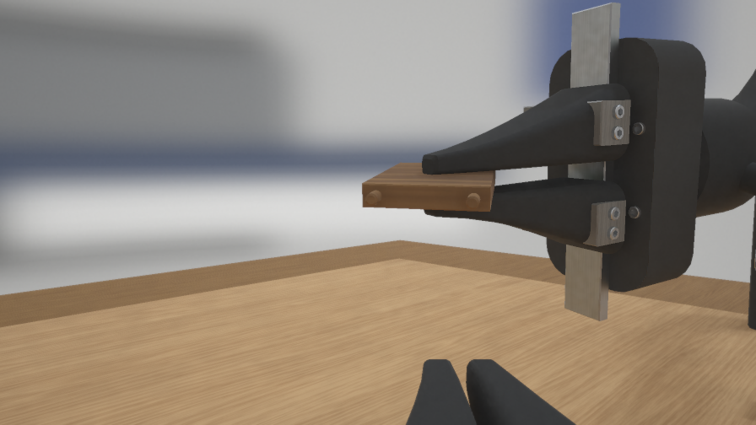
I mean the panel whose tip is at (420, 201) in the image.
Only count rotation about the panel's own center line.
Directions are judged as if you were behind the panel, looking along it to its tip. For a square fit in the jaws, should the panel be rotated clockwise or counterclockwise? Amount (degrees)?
Clockwise, 2.0°
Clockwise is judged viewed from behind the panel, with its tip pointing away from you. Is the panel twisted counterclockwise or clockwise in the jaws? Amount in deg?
Counterclockwise, 2.0°
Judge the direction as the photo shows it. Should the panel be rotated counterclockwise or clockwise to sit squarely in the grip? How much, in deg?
Counterclockwise, 2.0°
